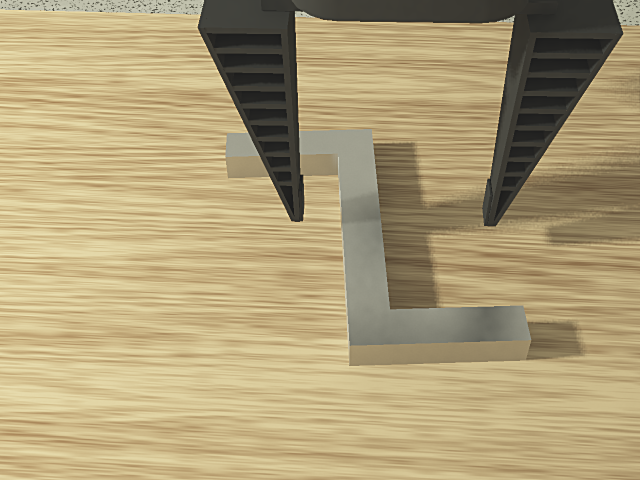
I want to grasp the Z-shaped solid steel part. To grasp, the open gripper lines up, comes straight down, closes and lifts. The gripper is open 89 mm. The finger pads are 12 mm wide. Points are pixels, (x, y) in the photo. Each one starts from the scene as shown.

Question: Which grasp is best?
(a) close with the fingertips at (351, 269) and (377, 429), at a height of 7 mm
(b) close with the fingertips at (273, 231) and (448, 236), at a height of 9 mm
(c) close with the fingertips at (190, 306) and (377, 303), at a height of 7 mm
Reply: (b)

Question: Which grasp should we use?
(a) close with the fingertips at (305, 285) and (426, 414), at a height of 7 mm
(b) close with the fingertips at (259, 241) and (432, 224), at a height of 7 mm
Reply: (b)

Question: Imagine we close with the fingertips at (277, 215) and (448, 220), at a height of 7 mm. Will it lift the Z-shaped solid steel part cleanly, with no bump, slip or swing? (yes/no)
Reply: yes

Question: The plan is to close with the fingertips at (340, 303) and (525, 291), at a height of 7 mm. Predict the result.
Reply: It swings in the fingers, since they grip too far from its center of mass.

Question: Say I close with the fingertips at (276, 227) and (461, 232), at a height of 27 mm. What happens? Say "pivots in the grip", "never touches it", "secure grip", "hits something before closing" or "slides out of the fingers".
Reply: never touches it

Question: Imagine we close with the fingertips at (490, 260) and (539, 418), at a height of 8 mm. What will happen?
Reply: It swings in the fingers, since they grip too far from its center of mass.

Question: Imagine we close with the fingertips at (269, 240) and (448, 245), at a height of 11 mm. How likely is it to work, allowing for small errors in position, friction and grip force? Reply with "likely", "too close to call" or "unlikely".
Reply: likely
